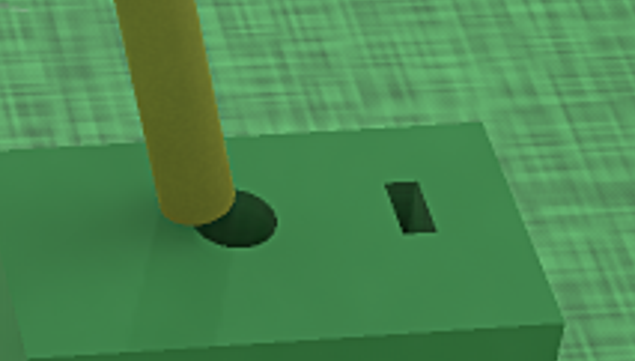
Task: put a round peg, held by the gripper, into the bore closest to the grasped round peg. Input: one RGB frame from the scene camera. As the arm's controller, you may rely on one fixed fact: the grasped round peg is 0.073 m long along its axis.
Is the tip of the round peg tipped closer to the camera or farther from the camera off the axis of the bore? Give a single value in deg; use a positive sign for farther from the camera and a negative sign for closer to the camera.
3

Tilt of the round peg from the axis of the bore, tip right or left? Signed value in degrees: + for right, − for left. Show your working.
Tip at [196, 198]
30 mm back along its center line: [160, 26]
If it were straight, that would be at [222, 20]
The difference has a component of 60.5 px left
At about 8.01 px/mm, that's 60.5 / 8.01 = 7.6 mm
Its top leans asin(7.6 / 30) = 15° that way, so its tip points right
Answer: 15

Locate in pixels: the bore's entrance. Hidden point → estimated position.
[233, 218]

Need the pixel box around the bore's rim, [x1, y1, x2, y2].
[190, 189, 276, 248]

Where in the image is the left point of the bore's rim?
[190, 211]

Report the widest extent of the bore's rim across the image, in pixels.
87 px

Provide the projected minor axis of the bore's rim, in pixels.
58 px

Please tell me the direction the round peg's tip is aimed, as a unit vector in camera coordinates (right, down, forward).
[0.21, 0.76, 0.61]

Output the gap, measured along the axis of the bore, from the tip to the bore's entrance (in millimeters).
2.6 mm

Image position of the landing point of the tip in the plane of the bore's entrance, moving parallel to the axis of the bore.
[194, 213]
